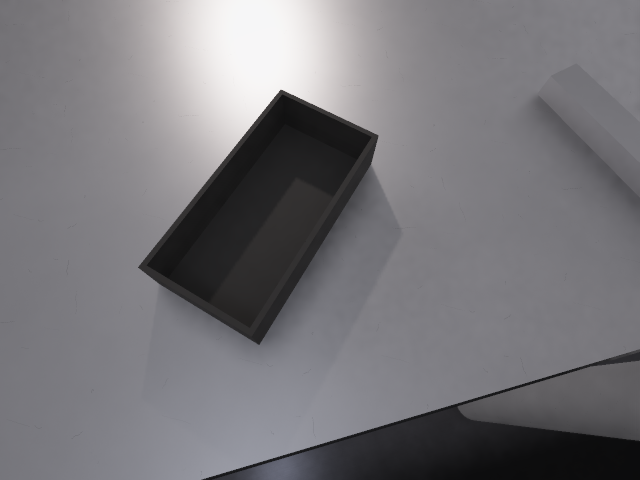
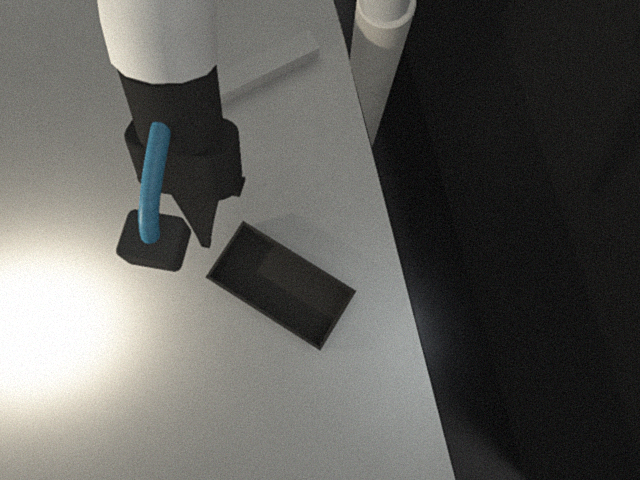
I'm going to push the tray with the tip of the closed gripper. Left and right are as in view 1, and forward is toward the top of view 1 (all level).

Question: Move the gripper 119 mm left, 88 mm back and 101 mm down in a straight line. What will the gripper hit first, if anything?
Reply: Nothing
